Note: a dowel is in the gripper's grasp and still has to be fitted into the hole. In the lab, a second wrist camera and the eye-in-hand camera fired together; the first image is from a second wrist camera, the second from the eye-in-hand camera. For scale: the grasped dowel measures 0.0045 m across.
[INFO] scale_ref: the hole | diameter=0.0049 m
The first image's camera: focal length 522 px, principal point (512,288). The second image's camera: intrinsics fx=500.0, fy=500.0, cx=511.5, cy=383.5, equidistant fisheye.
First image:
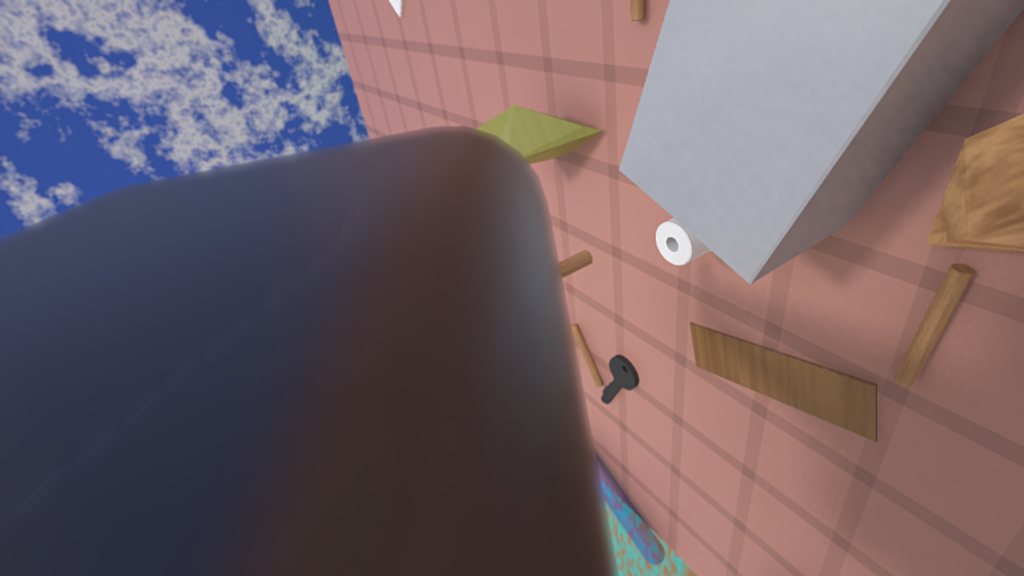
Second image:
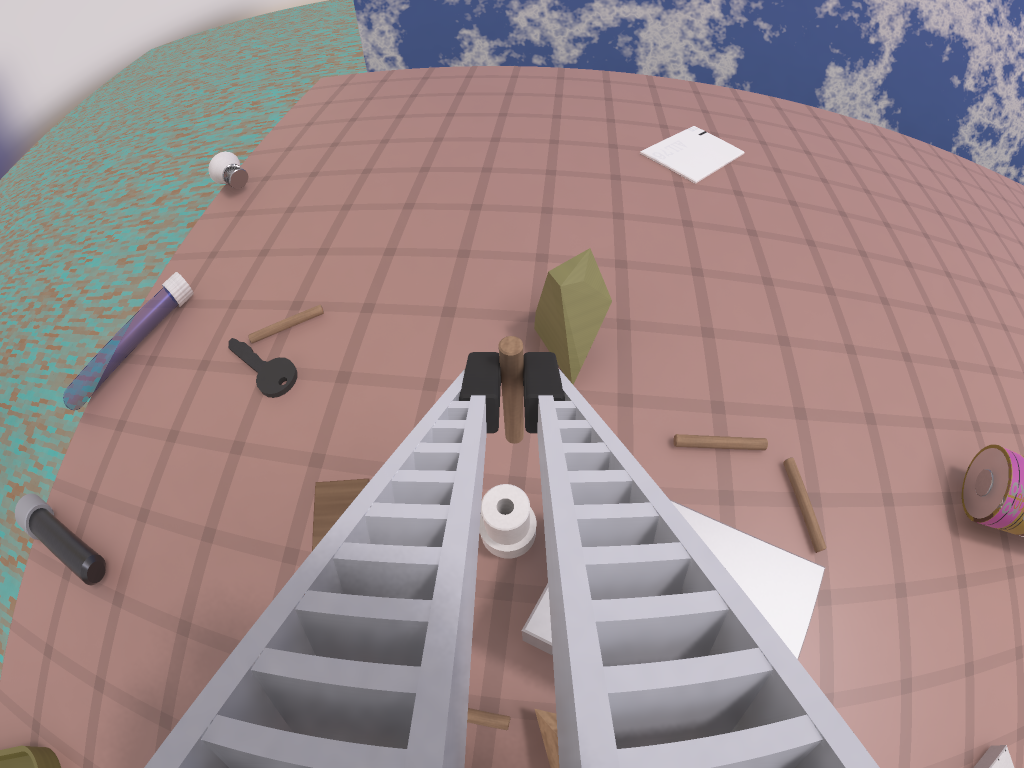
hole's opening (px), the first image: (672,244)
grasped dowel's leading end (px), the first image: (588,256)
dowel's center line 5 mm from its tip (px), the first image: (575,263)
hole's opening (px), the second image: (505,506)
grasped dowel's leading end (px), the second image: (514,436)
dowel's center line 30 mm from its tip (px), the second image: (511,364)
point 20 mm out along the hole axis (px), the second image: (502,479)
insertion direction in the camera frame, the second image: [0.03, 0.54, 0.84]
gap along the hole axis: 23.6 mm
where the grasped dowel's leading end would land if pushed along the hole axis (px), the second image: (516,473)
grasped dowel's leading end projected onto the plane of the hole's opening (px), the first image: (647,227)
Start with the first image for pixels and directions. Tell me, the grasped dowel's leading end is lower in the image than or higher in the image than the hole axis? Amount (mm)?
higher, 8.0 mm
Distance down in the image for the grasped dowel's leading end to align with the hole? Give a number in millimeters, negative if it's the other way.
8.0
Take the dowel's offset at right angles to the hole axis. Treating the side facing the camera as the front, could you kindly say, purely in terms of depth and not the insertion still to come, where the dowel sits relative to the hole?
Behind it
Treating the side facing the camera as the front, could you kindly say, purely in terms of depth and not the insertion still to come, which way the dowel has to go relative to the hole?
Toward the front
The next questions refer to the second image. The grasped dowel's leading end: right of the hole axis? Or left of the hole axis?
right
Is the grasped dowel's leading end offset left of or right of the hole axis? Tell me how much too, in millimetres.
right, 3.9 mm
